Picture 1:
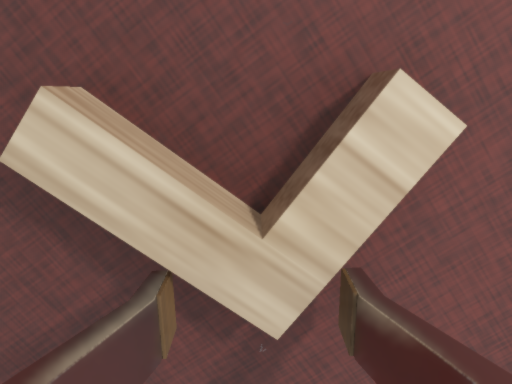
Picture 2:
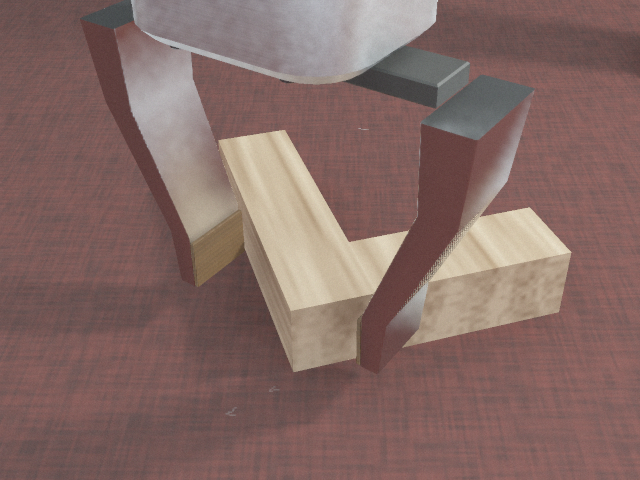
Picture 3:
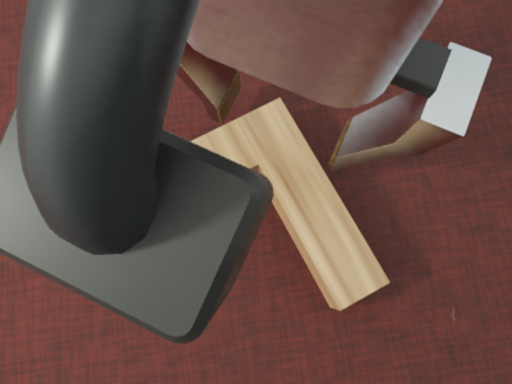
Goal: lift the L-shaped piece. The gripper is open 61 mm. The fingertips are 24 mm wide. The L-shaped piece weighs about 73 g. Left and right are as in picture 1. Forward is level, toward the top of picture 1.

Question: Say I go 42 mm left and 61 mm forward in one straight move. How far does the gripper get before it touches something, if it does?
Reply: About 6 mm
